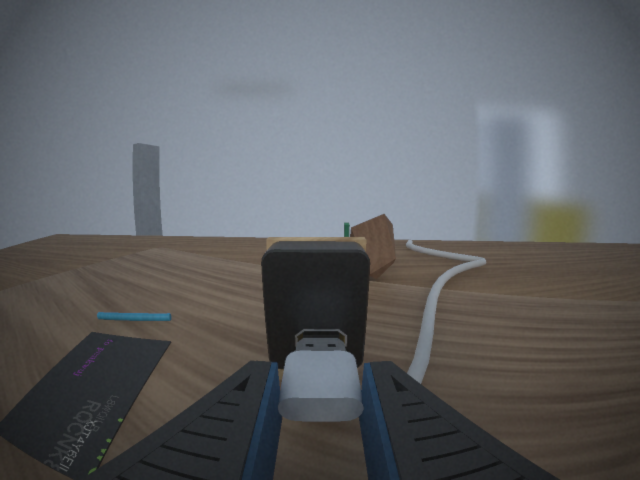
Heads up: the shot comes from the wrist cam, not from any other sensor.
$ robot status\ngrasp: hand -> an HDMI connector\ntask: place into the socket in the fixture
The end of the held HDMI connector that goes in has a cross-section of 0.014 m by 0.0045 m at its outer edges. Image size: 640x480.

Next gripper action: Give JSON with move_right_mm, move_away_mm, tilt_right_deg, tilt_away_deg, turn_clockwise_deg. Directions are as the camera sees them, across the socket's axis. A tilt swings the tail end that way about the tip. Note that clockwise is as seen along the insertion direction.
{"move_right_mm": 0.2, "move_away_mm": 0.1, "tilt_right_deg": 0, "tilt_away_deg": 0, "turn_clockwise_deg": 0}
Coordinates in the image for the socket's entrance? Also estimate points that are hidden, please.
(321, 338)
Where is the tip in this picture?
(320, 343)
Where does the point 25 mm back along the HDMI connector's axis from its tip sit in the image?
(320, 403)
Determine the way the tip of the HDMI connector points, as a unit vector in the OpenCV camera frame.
[-0.01, -0.19, 0.98]
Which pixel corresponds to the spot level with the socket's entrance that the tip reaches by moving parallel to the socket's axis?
(320, 337)
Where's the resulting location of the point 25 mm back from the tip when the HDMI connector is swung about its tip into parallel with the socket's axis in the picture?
(320, 403)
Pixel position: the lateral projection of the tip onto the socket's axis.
(321, 344)
